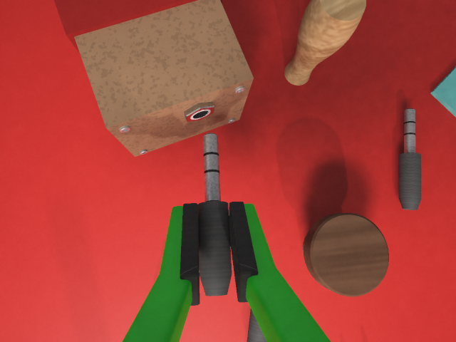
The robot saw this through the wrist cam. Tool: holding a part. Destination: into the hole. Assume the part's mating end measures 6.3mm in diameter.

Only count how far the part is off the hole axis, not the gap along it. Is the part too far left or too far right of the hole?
right

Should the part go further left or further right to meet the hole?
left

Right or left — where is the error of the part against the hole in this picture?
Right

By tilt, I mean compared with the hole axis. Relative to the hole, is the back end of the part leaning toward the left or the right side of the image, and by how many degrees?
Toward the left side, 18 degrees

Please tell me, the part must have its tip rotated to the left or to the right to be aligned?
To the left.

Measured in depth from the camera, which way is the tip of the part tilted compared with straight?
Away from the camera

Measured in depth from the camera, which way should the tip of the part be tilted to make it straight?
Toward the camera
